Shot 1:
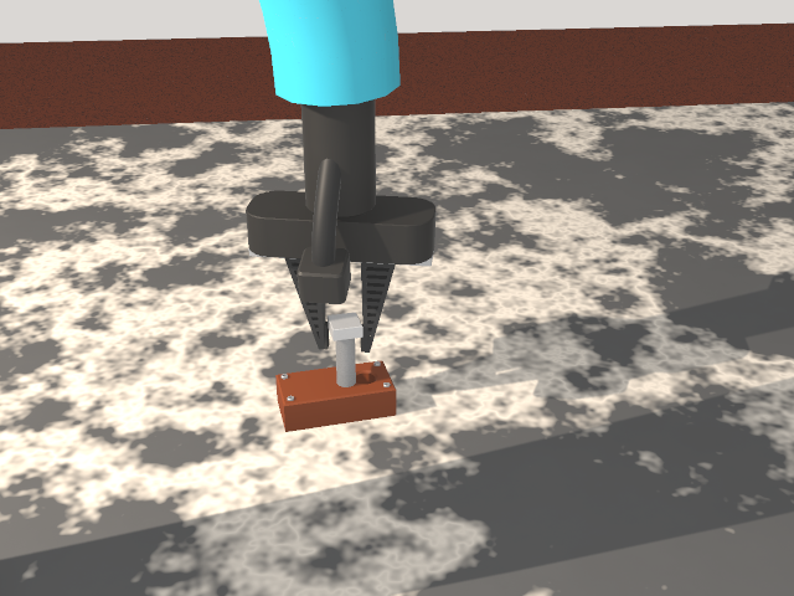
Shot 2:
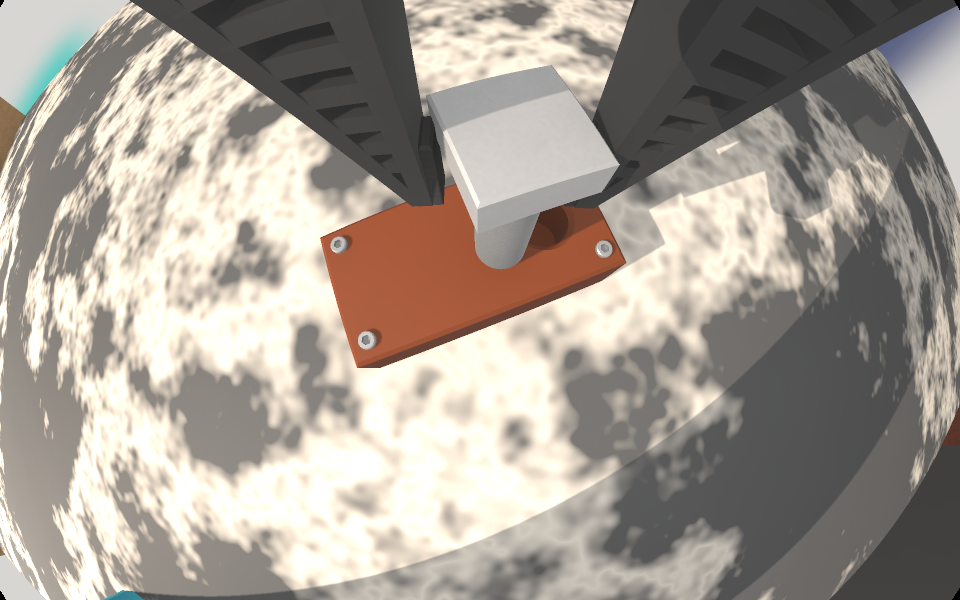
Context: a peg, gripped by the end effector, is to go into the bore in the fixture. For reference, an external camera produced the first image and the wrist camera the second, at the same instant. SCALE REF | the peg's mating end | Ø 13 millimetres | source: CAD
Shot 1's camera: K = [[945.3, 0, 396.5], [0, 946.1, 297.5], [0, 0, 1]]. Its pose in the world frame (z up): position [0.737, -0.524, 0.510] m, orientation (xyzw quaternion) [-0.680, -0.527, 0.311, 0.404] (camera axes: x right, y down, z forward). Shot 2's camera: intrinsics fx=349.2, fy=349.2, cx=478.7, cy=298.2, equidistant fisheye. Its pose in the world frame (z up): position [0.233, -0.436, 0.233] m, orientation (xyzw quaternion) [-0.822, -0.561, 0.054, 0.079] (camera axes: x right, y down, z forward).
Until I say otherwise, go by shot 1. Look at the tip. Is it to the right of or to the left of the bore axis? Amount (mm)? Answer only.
left, 12.7 mm

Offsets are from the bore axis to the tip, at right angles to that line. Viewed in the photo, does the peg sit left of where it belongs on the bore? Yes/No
Yes

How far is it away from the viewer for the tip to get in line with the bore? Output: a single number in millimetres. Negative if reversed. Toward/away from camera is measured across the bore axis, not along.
5.5

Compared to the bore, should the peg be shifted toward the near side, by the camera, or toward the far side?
Toward the far side, 5.5 mm.

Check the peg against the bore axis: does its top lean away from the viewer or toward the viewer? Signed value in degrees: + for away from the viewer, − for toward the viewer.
0

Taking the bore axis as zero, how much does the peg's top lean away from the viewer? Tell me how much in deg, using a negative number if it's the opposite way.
0
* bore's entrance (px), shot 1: [364, 377]
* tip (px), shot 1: [346, 381]
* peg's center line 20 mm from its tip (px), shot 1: [345, 357]
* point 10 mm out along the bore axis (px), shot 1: [364, 364]
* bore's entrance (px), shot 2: [543, 219]
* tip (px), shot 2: [500, 244]
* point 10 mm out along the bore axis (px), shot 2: [550, 202]
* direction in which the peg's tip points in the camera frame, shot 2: [0.00, 0.19, 0.98]
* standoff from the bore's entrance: 0.1 mm
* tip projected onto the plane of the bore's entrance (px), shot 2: [500, 245]
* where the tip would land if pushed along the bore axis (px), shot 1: [346, 382]
